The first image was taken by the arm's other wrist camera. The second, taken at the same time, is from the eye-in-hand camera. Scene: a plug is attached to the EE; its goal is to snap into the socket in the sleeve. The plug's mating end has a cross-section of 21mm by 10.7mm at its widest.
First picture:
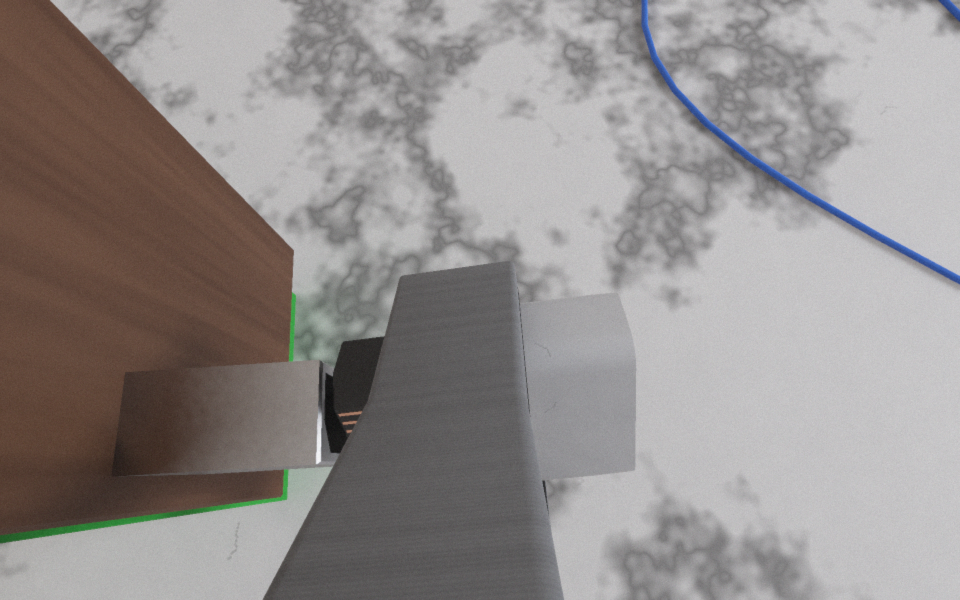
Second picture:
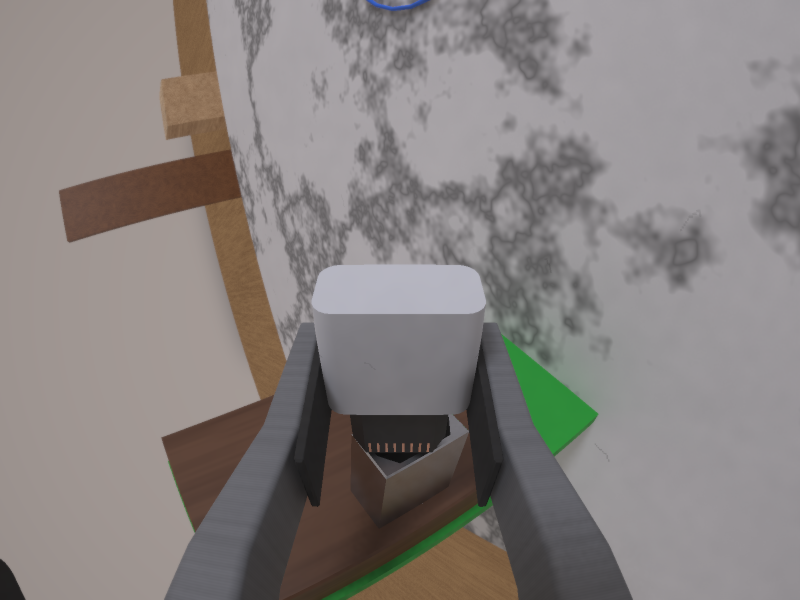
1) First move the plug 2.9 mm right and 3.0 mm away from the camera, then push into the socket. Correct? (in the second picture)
Not yet. Tilt the plug's back end 5 degrees right and 2 degrees away from the camera, pivoting on its tip. Turn it 36 degrees counterclockwise, as seen from its back end. Then make that move, and slide it straight in.
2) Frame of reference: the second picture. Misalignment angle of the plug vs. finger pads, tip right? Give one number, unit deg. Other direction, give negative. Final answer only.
0
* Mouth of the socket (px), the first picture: [345, 417]
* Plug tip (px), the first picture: [355, 415]
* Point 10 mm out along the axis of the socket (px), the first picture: [406, 414]
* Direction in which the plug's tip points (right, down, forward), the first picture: [-0.99, 0.13, 0.10]
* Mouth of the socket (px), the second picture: [411, 432]
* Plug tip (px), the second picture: [399, 433]
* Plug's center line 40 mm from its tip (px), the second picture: [398, 291]
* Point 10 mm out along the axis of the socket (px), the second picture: [417, 406]
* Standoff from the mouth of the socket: 2.8 mm
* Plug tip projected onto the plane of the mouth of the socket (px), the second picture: [397, 440]
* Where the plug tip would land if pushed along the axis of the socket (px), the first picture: [337, 416]
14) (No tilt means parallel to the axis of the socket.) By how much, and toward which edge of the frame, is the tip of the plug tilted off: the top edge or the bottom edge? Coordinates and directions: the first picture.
3° toward the bottom edge
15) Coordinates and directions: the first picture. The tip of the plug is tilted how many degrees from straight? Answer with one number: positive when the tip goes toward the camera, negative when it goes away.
-5°
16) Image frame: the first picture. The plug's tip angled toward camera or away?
away
